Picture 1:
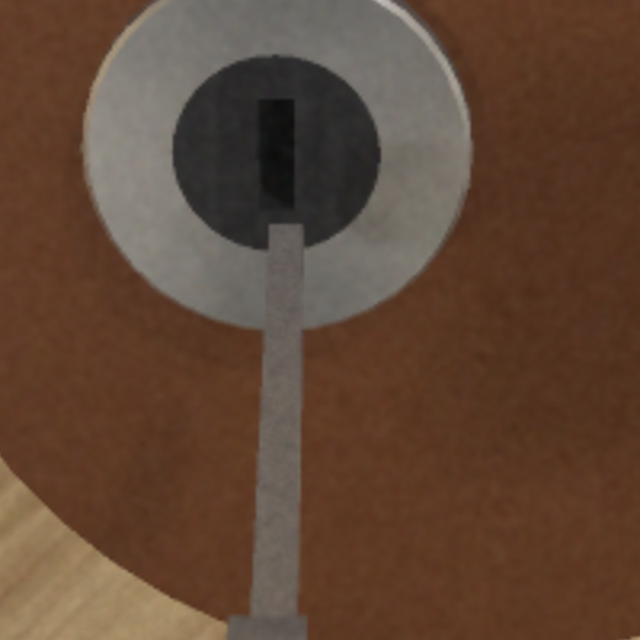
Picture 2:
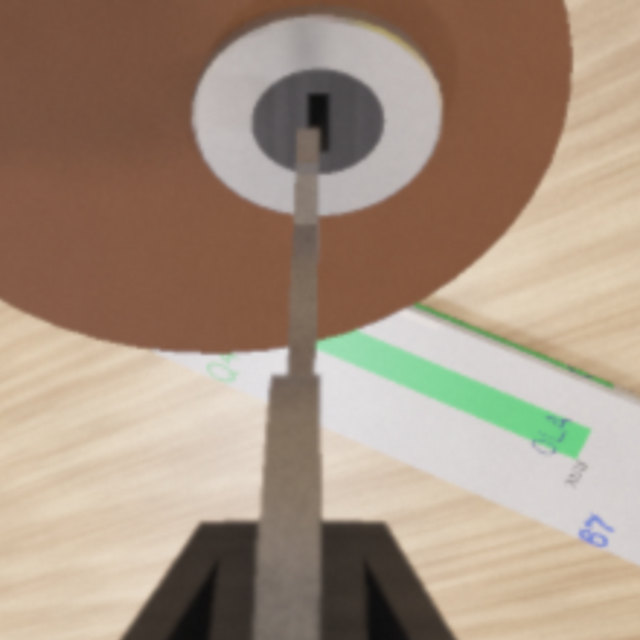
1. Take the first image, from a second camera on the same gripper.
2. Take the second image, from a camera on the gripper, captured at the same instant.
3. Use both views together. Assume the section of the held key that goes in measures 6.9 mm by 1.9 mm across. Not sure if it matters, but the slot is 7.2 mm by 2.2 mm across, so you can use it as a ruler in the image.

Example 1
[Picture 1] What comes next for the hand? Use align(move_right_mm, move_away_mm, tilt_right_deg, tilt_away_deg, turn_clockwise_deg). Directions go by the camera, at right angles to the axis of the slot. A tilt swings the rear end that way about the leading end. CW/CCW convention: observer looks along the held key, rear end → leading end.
align(-1.3, -2.9, -3, -7, 0)
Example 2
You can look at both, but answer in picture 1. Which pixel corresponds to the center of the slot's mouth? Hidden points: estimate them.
[276, 154]
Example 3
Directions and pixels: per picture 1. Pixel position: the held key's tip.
[287, 245]
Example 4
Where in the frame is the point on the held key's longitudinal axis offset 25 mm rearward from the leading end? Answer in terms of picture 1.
[277, 563]
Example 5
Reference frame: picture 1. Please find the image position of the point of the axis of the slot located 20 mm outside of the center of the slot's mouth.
[254, 315]
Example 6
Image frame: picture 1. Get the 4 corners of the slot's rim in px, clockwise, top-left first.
[258, 98], [293, 99], [293, 209], [258, 208]
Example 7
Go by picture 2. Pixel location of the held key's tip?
[308, 141]
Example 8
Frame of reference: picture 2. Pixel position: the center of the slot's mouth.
[318, 123]
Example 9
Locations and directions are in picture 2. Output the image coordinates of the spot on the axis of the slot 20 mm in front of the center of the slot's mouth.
[323, 285]
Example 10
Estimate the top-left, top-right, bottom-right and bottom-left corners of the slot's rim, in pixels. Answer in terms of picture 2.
[306, 93], [329, 92], [329, 152], [307, 152]
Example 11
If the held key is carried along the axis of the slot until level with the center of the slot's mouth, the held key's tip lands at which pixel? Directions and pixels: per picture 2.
[307, 98]
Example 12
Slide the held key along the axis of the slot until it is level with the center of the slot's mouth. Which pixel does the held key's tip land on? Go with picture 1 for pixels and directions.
[292, 200]
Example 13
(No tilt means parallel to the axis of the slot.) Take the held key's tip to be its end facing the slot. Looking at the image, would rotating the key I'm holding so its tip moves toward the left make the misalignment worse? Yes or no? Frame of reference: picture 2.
No
